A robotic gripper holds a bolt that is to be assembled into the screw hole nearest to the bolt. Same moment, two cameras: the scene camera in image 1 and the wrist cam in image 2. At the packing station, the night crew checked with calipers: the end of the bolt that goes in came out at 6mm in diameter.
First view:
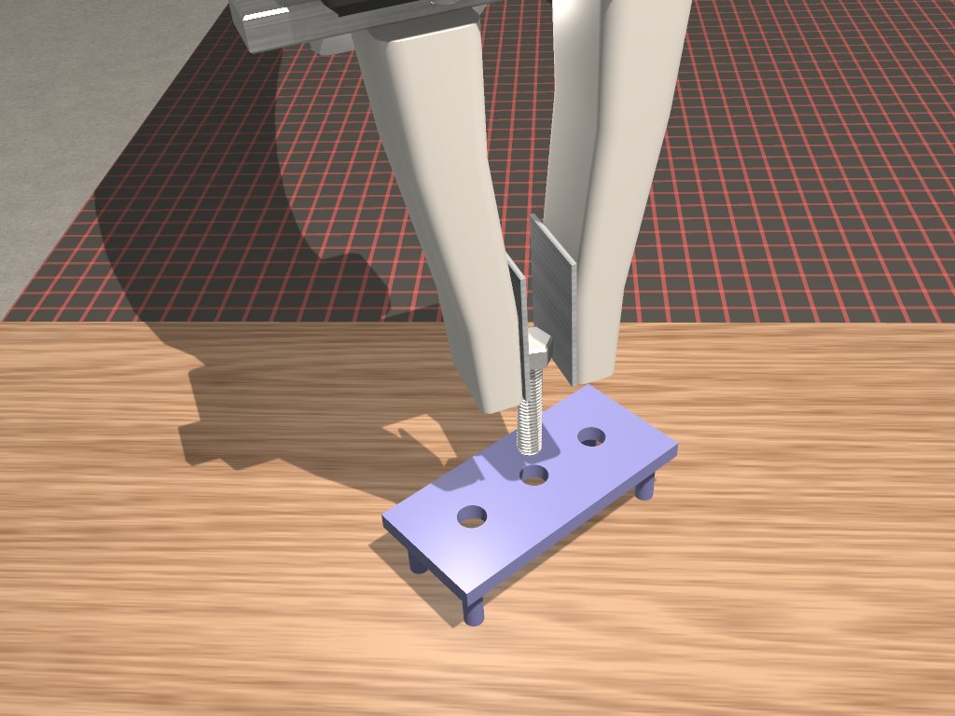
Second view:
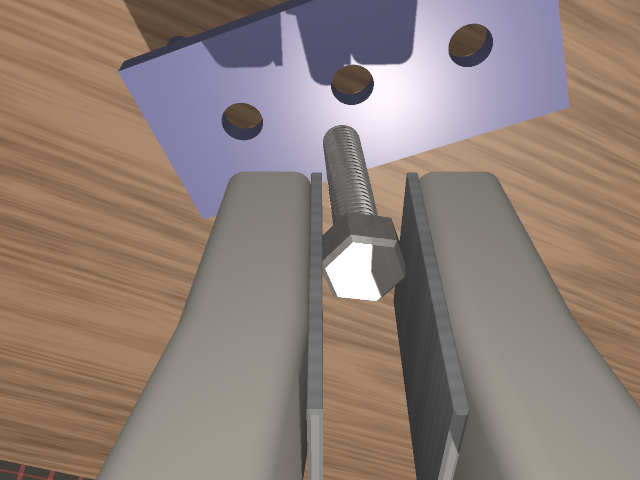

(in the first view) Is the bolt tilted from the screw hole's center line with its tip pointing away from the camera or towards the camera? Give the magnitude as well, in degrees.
towards, 2°
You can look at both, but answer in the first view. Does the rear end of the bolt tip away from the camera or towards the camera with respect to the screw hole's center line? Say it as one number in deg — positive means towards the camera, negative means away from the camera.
-2
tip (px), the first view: (529, 447)
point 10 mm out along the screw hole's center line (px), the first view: (533, 446)
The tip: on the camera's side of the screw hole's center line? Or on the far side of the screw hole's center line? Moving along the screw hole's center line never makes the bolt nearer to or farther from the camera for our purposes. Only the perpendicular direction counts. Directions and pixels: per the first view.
camera's side
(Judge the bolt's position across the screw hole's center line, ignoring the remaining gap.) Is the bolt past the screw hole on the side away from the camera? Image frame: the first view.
No
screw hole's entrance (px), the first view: (534, 475)
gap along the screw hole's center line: 13 mm
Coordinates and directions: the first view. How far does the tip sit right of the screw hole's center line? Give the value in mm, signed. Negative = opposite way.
-1
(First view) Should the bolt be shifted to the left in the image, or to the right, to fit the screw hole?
It should be shifted to the right.
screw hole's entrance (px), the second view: (352, 85)
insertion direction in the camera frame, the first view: [0.05, 0.78, 0.63]
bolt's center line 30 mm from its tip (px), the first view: (529, 346)
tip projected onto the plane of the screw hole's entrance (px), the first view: (530, 486)
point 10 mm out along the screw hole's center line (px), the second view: (356, 111)
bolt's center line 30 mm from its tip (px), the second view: (362, 260)
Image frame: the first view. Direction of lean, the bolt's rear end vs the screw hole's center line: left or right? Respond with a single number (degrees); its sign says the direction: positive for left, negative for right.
-1
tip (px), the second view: (341, 141)
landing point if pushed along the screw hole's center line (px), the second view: (337, 103)
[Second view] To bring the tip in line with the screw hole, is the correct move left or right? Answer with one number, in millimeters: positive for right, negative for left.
+3
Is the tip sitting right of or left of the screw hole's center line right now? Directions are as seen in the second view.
left
